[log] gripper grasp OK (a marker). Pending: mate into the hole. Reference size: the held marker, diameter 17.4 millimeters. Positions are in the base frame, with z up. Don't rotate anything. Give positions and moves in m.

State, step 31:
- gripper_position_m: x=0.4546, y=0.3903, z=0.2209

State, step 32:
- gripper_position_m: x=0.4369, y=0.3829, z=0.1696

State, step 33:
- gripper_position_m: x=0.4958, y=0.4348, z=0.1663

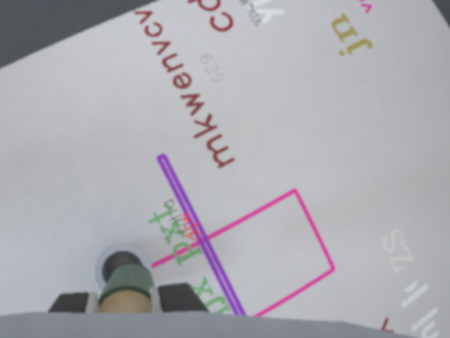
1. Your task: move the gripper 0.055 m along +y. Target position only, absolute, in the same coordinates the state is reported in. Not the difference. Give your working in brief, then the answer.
Now at x=0.4958, y=0.4348, z=0.1663
Move by x=0.0000, y=0.0550, z=0.0000
x: 0.4958 + 0.0000 = 0.4958
y: 0.4348 + 0.0550 = 0.4898
z: 0.1663 + 0.0000 = 0.1663
Answer: x=0.4958, y=0.4898, z=0.1663
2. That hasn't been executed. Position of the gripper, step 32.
x=0.4369, y=0.3829, z=0.1696
